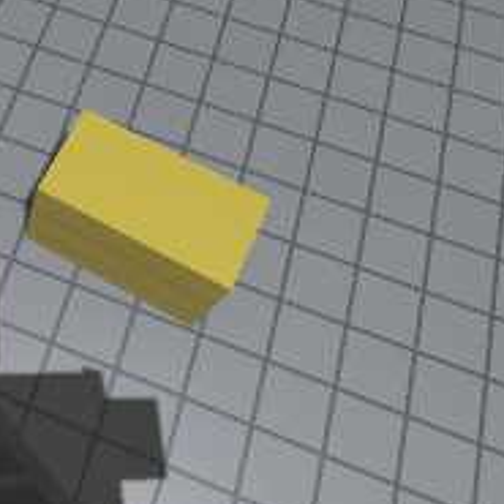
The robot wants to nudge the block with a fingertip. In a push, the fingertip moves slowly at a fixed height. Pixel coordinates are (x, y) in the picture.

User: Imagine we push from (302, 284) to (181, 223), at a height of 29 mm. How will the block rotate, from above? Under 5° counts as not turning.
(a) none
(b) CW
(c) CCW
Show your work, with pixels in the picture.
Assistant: In the picture, it goes mostly left.
The center of mass is at (138, 219). Projected to the push's height, it's at (146, 206).
The push's line passes through the center of mass.
Pushing left, through the center of mass, slides it with almost no turn.
Answer: a
